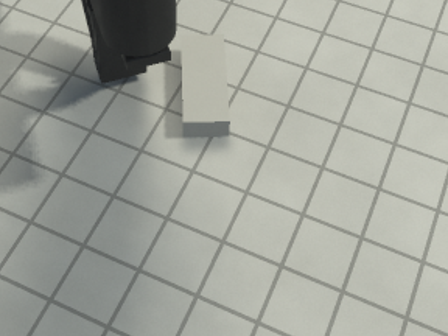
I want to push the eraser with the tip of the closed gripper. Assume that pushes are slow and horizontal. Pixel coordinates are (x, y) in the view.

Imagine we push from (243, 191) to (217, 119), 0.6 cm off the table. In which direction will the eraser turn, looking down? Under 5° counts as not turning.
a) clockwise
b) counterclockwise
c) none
c
